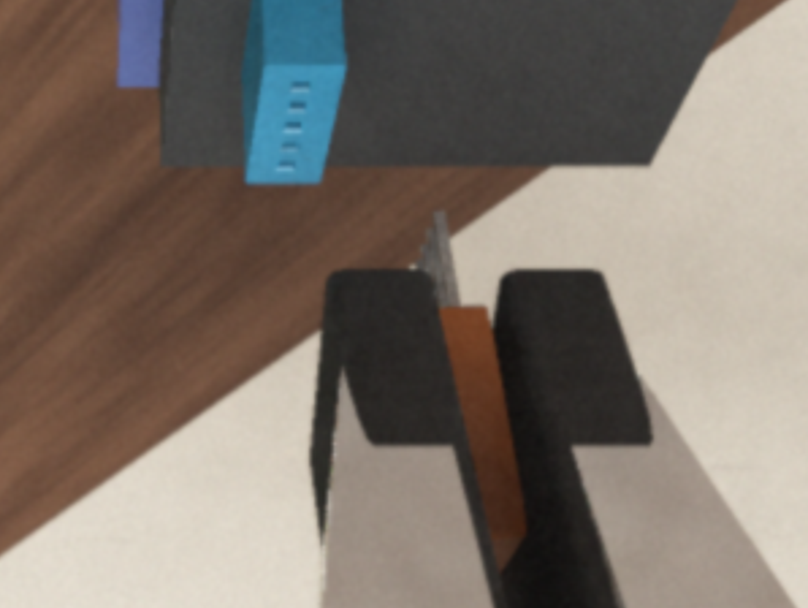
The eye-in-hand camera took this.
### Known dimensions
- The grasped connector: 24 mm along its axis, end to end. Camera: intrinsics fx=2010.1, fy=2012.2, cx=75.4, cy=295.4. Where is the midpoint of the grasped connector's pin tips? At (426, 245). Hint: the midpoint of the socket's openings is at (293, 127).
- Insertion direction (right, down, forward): [0.00, -0.90, 0.43]
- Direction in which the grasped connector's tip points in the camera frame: [-0.08, -0.91, 0.41]
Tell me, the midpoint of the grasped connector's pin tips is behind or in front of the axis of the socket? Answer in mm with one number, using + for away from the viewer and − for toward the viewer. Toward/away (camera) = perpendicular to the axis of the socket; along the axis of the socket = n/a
16.2
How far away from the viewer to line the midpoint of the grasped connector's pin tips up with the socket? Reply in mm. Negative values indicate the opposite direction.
-16.2
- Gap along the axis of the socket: 1.2 mm
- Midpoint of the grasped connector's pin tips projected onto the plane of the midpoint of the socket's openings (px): (425, 231)
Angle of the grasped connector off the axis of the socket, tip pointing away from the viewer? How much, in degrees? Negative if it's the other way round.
-1.7
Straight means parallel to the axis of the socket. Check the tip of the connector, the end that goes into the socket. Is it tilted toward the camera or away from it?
Toward the camera
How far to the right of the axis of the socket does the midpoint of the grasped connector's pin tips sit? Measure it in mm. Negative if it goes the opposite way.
8.4
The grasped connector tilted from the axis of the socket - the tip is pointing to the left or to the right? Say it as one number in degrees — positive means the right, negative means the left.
-4.4
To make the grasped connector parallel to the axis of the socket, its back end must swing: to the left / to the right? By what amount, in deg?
Left, 4.4°
